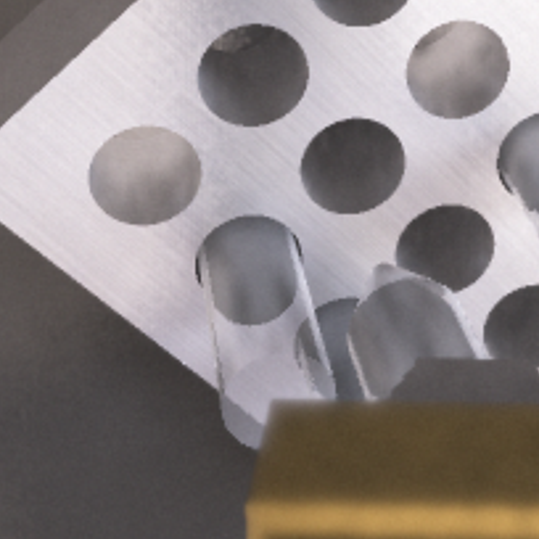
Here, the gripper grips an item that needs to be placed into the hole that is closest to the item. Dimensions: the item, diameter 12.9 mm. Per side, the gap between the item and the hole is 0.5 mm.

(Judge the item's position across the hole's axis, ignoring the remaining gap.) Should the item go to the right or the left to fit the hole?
It should go to the right.
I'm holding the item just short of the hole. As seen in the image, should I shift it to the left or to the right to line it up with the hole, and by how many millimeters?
To the right, 1 mm
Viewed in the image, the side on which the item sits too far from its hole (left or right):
Left
